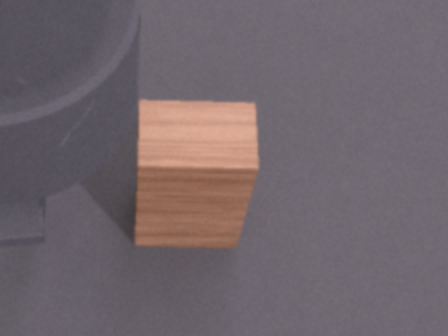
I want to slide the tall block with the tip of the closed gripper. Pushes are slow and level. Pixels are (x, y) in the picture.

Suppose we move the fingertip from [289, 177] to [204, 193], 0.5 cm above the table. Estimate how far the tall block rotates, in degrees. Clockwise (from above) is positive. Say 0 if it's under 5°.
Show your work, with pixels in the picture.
In the picture, it goes mostly left.
The center of mass is at [191, 179]. Projected to the push's height, it's at [186, 212].
The push's line passes above the center of mass.
Pushing left, above the center of mass, turns it counterclockwise.
Answer: -8
